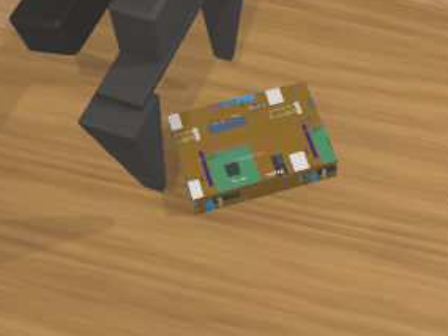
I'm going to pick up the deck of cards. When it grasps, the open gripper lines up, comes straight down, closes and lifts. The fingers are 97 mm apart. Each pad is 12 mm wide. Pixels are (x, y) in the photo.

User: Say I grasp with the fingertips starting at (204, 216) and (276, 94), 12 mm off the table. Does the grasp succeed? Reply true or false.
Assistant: false
